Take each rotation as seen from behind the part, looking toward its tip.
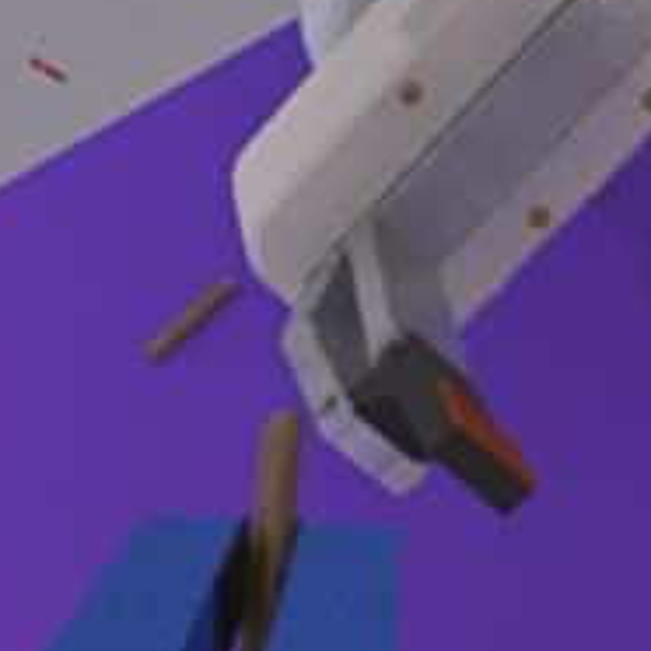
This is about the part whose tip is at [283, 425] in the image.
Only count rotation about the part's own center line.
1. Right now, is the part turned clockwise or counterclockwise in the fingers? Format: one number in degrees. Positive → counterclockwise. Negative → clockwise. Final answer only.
-30
